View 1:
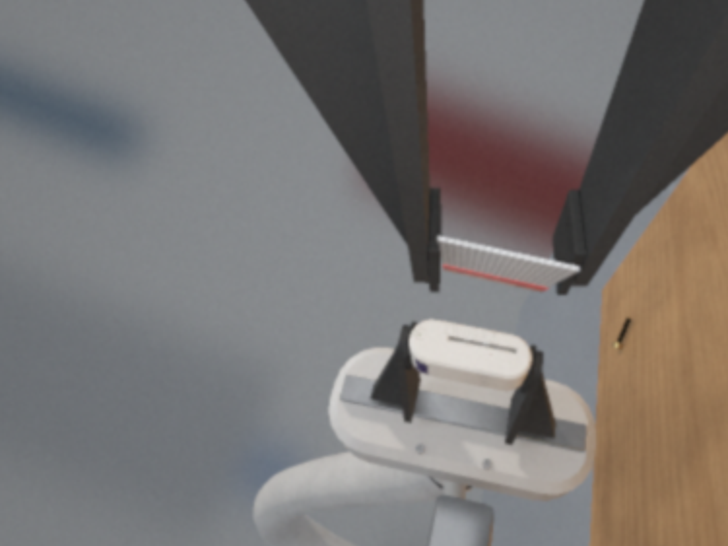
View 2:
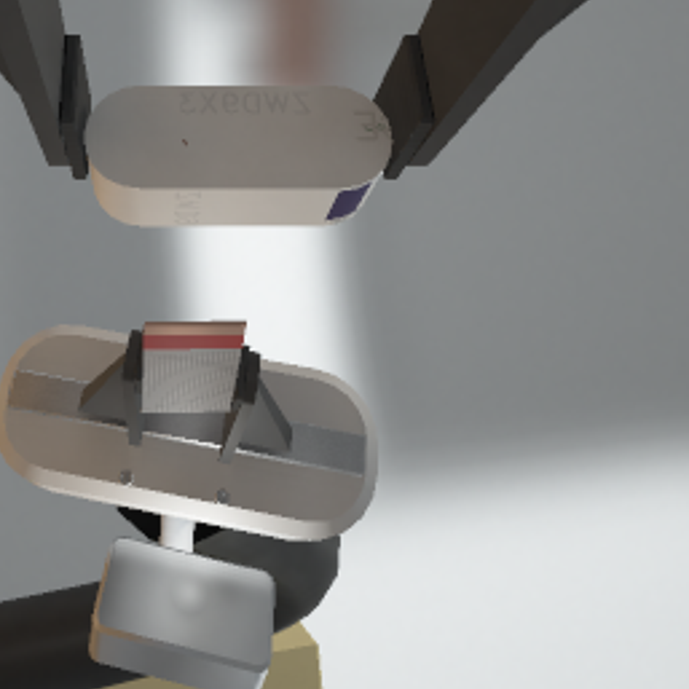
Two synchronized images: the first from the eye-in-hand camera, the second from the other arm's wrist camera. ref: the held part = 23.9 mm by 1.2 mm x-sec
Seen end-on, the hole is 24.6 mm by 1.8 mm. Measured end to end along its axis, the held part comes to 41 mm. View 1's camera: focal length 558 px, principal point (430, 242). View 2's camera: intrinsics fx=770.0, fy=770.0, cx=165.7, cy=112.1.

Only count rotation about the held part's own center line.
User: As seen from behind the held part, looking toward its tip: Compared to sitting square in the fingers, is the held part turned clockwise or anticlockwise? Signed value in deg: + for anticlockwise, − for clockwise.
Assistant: -12

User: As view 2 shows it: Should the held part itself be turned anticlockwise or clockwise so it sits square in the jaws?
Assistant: clockwise

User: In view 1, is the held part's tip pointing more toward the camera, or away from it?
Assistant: away

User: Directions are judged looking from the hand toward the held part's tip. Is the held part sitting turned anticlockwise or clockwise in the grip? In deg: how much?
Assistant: clockwise, 12°
